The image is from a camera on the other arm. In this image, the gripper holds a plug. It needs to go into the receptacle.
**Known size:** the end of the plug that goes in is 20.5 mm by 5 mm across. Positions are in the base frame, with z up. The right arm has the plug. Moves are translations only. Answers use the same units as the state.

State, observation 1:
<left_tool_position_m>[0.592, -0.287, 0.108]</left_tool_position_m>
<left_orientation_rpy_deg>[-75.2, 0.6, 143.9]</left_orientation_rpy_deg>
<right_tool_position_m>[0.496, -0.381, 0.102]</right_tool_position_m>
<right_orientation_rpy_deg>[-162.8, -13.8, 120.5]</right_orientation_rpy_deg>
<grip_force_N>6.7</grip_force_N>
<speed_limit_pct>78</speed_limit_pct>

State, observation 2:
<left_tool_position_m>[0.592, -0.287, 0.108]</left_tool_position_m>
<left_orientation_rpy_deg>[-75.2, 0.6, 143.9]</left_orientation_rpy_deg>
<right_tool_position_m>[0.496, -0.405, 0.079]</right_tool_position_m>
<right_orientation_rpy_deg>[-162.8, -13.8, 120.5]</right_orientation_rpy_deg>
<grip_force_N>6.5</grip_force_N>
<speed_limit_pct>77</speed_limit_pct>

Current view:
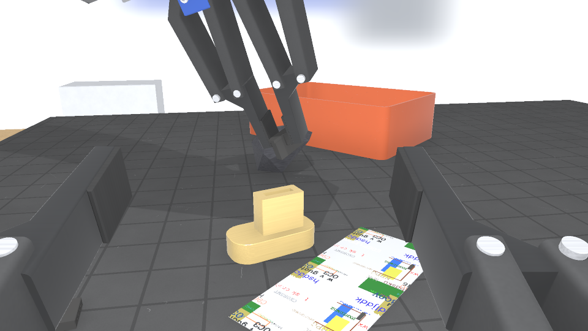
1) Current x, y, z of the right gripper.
[0.496, -0.405, 0.079]
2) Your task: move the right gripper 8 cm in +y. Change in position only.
[0.000, 0.080, 0.000]
